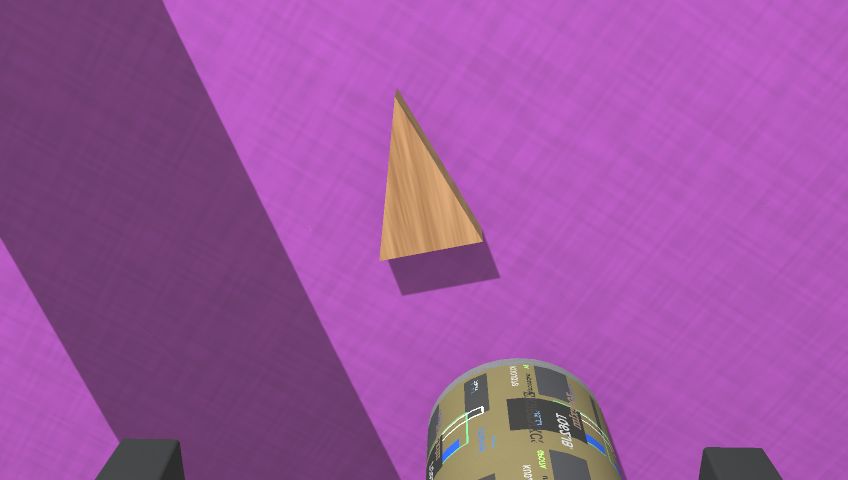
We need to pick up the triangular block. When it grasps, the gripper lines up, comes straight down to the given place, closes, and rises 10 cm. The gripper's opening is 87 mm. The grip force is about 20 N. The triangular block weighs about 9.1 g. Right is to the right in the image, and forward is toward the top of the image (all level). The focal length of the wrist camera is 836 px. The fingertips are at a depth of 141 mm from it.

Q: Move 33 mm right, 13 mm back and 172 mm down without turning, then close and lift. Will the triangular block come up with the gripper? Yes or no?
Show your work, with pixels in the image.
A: Open fingertips: (413, 190) and (654, 192)
Their height above the table: 4 mm
Way in: a finger hits the triangular block at (412, 211).
Answer: No

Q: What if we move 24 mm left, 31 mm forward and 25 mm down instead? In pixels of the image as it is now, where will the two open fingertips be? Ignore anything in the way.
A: (72, 232) and (548, 237)

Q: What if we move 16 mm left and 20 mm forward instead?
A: (67, 356) and (613, 363)

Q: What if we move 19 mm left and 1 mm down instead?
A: (76, 454) and (586, 462)

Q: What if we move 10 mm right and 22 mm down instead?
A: (265, 390) and (719, 396)

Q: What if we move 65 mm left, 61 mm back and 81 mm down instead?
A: (63, 450) and (363, 454)

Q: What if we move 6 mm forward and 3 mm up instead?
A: (173, 443) and (709, 451)
